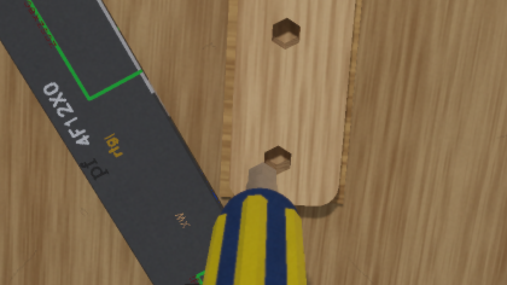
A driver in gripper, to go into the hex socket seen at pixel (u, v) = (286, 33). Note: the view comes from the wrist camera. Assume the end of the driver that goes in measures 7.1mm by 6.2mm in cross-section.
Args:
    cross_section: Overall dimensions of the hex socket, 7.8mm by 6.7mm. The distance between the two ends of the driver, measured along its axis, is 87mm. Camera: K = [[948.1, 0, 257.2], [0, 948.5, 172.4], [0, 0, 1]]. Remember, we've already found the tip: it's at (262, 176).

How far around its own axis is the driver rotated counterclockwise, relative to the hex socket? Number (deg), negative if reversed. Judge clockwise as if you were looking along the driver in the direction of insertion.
1
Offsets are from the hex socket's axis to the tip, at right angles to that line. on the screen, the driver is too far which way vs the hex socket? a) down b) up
a
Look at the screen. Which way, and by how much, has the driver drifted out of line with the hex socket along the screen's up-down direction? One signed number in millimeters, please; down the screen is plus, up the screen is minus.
+28.8 mm
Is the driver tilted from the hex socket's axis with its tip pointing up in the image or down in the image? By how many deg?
down, 1°
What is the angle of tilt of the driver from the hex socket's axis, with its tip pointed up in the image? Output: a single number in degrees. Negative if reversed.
-1
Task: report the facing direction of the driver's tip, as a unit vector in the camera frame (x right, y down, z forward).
[0.02, -0.29, 0.96]
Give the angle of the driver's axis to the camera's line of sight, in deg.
17°
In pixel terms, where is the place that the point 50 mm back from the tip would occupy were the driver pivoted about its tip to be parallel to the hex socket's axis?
(259, 265)
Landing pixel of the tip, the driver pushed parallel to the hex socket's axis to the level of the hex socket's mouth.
(263, 148)
